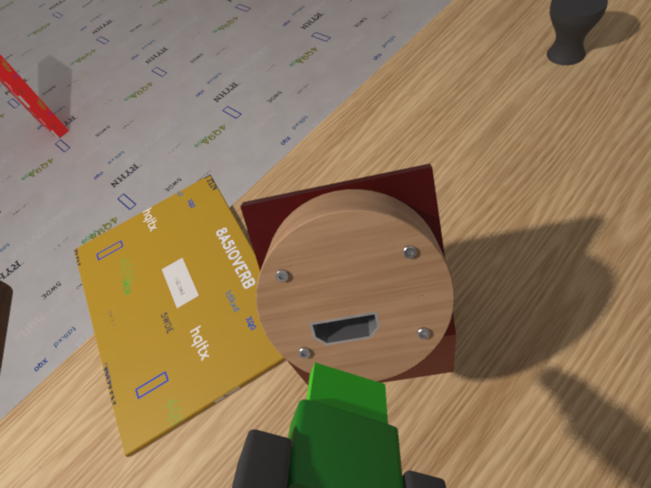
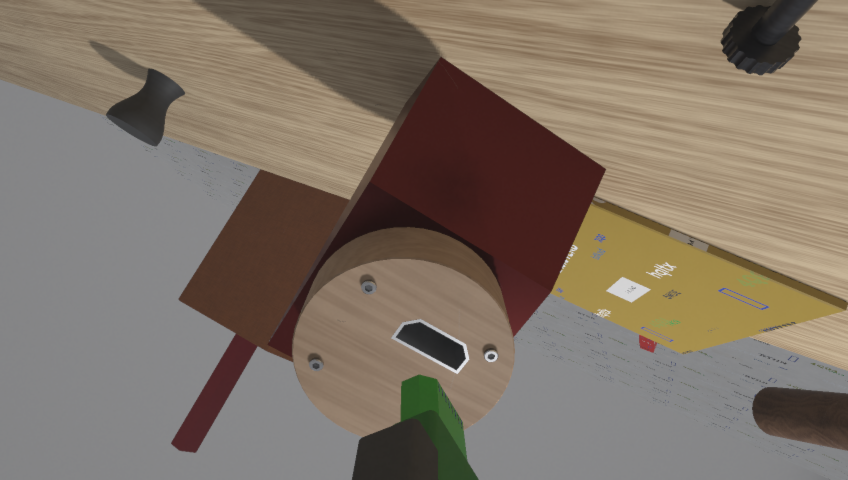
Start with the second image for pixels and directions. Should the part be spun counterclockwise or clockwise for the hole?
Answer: Counterclockwise
